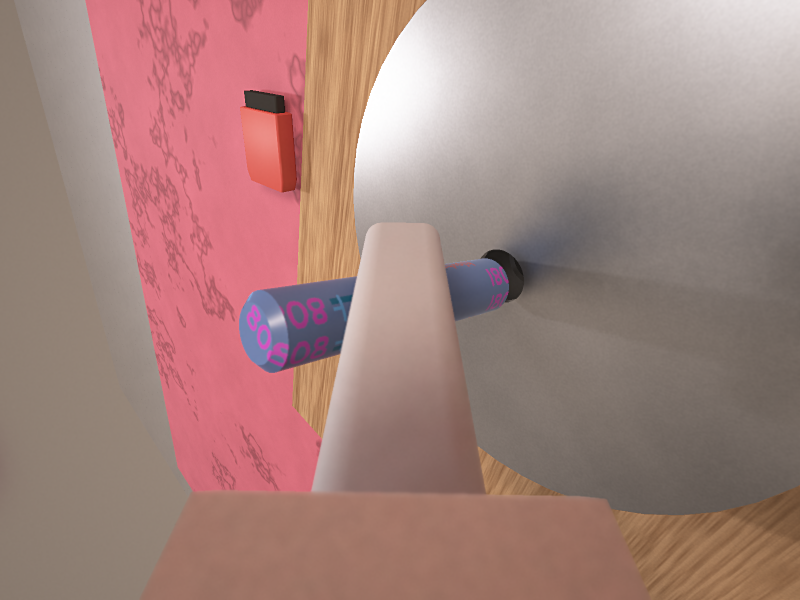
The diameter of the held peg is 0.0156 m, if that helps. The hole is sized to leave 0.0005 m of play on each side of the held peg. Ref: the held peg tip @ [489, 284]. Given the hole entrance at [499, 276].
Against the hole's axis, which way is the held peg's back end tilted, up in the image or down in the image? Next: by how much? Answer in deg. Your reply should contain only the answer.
8° up
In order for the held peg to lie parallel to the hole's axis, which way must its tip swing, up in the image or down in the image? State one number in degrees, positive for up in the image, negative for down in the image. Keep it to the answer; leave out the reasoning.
+8
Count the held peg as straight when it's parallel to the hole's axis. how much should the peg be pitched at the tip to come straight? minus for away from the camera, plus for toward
+8°
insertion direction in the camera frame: [0.71, -0.32, 0.62]
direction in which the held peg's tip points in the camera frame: [0.69, -0.14, 0.71]
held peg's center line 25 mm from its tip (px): [435, 295]
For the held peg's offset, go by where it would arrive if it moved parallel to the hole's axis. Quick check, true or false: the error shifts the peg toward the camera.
False
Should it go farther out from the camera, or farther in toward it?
Farther in toward the camera, 1.0 mm.
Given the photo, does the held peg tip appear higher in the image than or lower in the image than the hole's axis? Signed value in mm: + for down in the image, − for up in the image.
+0.7
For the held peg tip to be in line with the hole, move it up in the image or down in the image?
up
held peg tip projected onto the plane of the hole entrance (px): [498, 279]
